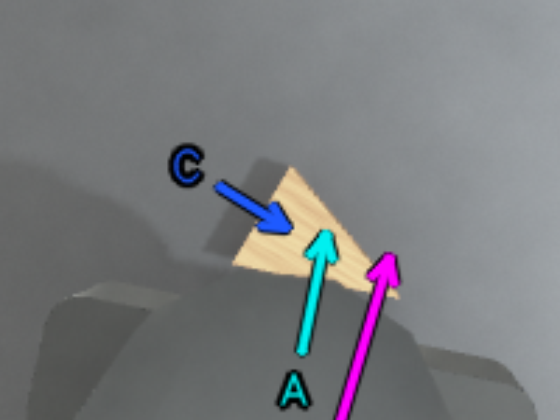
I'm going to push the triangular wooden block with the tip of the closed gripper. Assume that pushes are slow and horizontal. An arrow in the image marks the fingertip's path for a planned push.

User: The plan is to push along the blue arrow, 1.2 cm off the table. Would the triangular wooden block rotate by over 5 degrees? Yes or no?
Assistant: No
